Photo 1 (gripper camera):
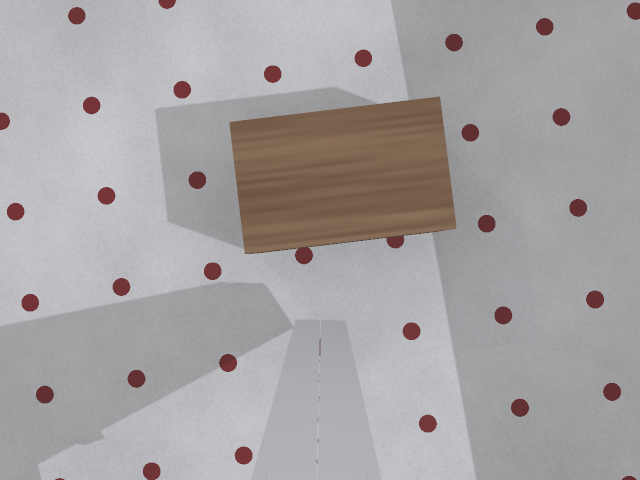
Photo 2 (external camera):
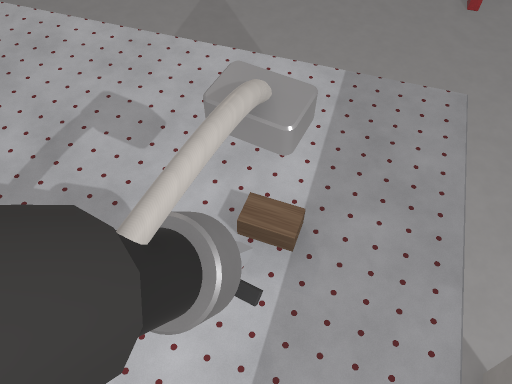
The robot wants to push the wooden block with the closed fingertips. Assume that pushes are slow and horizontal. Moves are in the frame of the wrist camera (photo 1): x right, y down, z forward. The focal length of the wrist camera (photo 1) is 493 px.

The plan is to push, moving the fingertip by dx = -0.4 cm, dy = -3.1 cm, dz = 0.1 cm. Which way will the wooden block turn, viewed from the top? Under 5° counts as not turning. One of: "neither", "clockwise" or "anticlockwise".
clockwise

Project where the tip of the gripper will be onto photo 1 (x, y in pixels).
[306, 211]

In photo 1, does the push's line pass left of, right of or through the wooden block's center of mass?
Left of it

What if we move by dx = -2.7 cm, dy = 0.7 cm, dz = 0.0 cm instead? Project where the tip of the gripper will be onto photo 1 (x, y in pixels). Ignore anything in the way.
[211, 359]

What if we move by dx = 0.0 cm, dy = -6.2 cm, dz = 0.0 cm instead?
[320, 87]

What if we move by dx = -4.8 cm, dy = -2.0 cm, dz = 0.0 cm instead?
[128, 251]
